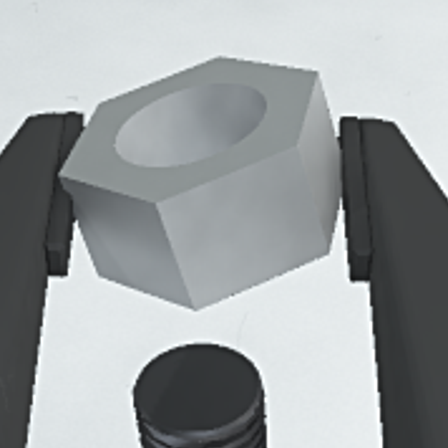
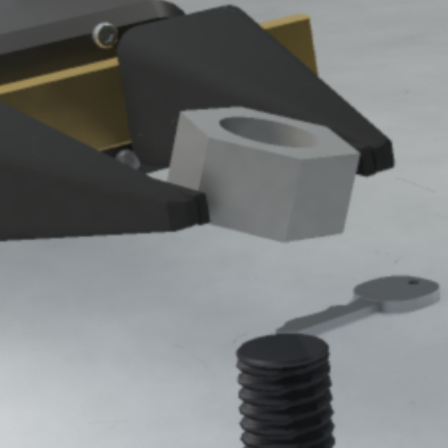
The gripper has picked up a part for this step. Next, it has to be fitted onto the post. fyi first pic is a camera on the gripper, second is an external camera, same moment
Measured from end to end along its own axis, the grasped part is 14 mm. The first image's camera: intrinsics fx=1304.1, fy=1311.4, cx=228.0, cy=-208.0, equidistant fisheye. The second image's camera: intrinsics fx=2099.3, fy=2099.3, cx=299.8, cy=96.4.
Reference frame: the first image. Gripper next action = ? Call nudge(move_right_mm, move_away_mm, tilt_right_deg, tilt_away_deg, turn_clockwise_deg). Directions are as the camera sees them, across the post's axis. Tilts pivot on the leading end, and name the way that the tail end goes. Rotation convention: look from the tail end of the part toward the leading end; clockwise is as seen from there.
nudge(-4.9, -1.4, 11, -9, 0)
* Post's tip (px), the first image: [197, 386]
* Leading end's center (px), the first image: [225, 227]
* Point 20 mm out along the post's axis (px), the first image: [184, 267]
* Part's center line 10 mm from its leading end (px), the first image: [199, 152]
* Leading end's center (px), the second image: [253, 213]
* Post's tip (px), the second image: [282, 347]
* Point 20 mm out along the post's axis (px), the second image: [275, 229]
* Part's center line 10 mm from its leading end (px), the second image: [265, 153]
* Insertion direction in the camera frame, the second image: [0.06, 0.98, 0.20]
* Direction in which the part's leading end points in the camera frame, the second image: [-0.20, 0.96, 0.21]
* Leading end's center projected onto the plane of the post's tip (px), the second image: [262, 356]
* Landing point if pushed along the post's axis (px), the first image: [237, 374]
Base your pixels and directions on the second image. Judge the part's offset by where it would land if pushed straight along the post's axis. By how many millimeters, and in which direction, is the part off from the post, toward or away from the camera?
3.9 mm toward the camera
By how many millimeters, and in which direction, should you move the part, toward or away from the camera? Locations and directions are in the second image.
3.9 mm away from the camera
